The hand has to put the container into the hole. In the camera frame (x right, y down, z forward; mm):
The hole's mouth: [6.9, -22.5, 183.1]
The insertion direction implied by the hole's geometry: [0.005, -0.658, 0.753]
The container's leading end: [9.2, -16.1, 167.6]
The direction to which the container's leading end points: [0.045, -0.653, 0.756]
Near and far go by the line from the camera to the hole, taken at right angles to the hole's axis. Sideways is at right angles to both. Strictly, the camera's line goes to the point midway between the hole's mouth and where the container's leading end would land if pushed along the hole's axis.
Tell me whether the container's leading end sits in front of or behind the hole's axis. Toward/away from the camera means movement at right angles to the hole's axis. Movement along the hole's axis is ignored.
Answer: in front

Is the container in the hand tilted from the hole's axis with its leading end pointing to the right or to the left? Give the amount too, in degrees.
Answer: 2° right

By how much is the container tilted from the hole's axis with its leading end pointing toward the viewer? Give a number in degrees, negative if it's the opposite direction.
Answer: 0

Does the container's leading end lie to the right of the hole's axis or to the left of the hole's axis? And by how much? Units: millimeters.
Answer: 2.7 mm right
